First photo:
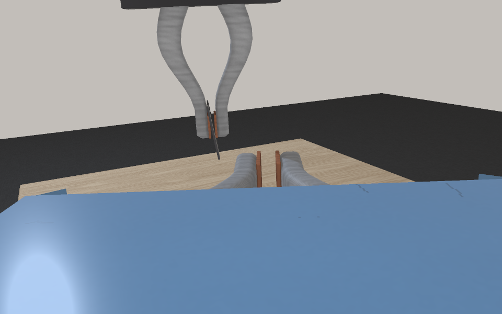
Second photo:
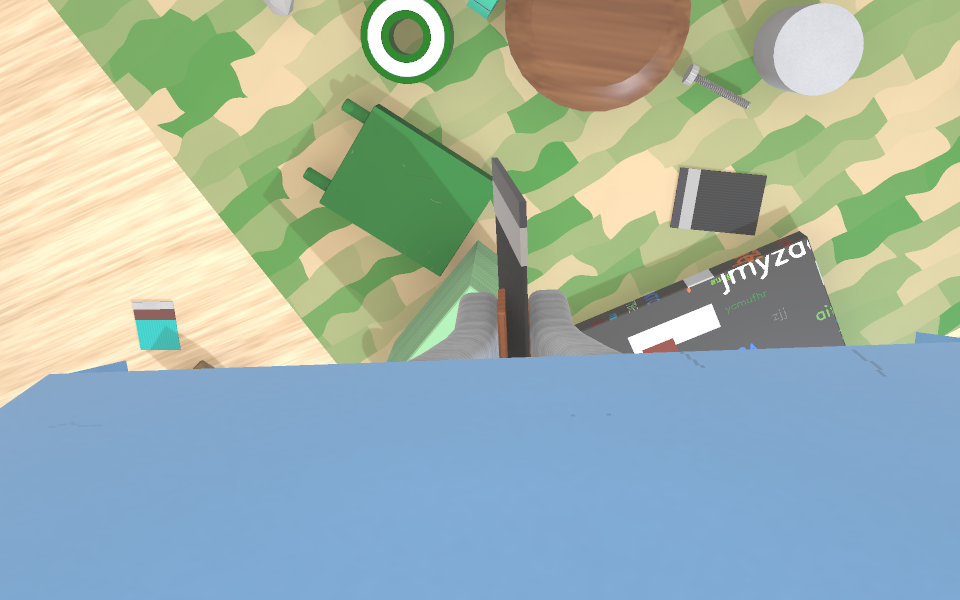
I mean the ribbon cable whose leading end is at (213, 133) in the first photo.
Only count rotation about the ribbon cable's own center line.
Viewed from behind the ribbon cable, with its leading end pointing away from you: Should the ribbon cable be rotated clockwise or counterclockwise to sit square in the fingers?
Counterclockwise

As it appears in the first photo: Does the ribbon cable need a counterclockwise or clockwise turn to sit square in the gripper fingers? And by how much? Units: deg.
8 degrees clockwise

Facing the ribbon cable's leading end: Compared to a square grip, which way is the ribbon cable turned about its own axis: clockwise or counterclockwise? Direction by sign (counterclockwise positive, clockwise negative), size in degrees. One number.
8

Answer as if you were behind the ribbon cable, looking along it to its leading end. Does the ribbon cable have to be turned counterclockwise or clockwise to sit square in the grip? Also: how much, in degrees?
8 degrees counterclockwise

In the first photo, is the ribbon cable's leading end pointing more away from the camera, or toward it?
Toward
